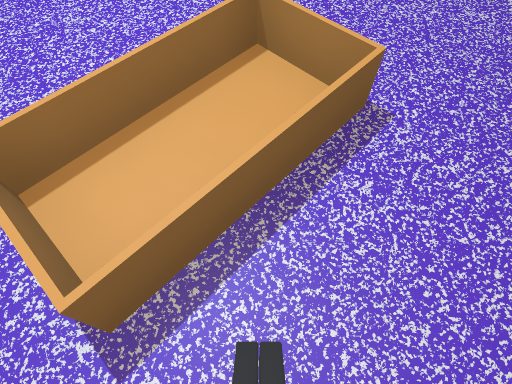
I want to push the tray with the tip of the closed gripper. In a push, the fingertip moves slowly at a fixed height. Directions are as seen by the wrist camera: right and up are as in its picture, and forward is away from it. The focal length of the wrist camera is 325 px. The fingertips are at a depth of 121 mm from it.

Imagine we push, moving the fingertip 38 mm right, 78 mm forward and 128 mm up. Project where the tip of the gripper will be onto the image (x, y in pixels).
(319, 86)

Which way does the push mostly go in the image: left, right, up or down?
up

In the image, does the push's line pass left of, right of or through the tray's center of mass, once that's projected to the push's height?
Right of it

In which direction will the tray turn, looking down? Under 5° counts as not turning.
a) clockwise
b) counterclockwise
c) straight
b

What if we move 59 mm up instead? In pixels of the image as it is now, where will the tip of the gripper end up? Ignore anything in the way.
(258, 202)

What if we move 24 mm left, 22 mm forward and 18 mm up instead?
(204, 294)

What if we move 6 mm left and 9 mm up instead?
(244, 336)
